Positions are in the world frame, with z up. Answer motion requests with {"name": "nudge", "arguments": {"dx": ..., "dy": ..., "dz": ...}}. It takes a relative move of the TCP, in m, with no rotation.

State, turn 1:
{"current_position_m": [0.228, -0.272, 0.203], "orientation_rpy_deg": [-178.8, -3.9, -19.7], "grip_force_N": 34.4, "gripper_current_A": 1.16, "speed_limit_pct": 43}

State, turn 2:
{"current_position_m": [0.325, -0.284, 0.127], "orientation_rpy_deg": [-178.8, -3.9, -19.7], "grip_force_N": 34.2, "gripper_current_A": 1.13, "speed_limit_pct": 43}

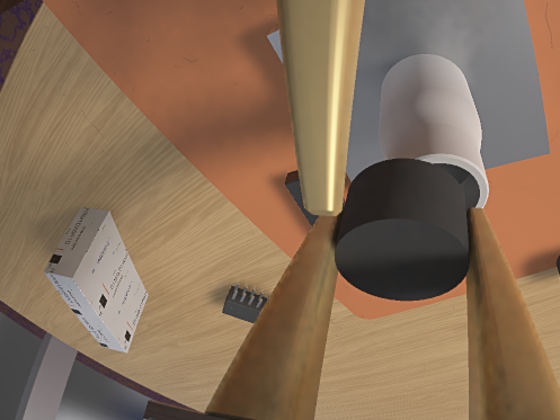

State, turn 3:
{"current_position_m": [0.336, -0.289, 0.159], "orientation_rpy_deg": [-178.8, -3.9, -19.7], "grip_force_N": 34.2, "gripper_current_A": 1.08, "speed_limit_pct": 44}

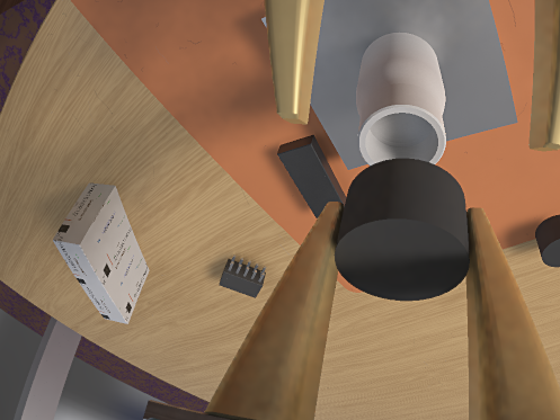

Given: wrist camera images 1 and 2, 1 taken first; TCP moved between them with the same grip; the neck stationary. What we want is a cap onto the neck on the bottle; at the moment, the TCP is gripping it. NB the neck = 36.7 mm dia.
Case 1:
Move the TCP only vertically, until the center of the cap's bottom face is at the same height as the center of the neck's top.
{"name": "nudge", "arguments": {"dx": 0.000, "dy": 0.000, "dz": -0.036}}
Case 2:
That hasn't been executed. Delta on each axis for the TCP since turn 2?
[0.011, -0.005, 0.032]
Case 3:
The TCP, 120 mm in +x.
{"name": "nudge", "arguments": {"dx": 0.120, "dy": 0.000, "dz": 0.000}}
